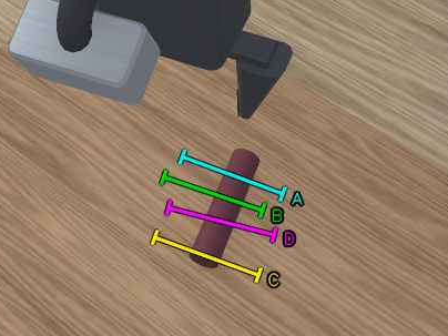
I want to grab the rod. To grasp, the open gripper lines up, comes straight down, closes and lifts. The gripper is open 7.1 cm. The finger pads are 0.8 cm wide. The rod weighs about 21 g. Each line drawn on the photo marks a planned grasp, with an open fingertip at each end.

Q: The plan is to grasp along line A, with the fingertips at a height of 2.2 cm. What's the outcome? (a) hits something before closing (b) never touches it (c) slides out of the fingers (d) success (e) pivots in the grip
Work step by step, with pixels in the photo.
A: Open fingertips: [182, 156] and [282, 193]
Way in: clear.
Between the pads: nothing. They close 0.3 cm short of it.
Answer: b
